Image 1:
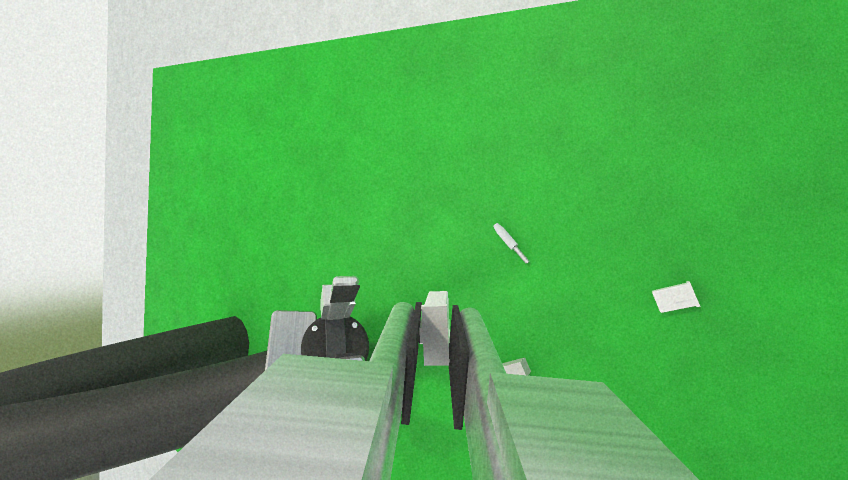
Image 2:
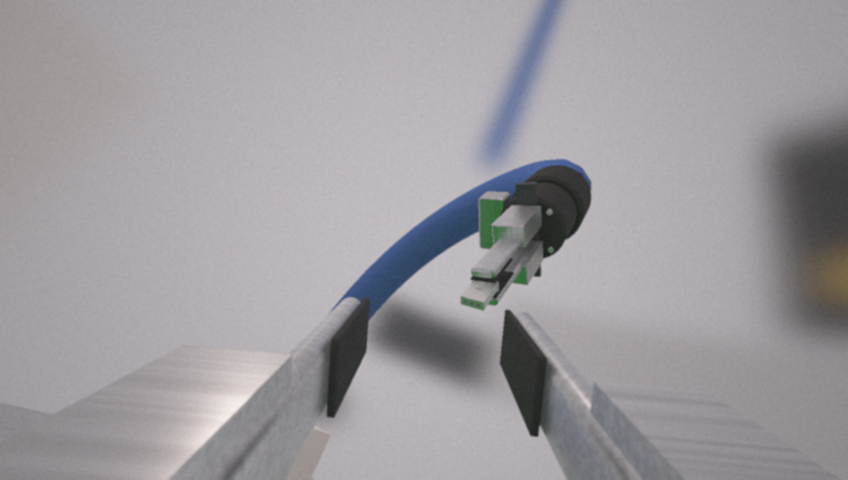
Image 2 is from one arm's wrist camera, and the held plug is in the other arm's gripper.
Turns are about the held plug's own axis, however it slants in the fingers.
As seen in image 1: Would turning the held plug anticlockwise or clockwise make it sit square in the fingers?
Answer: clockwise
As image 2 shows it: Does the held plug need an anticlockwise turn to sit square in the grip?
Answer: yes
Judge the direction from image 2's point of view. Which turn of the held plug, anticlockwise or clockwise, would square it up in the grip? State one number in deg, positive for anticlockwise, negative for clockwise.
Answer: +7
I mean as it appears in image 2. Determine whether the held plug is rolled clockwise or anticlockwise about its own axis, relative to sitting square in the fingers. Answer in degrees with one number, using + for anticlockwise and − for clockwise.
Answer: -7
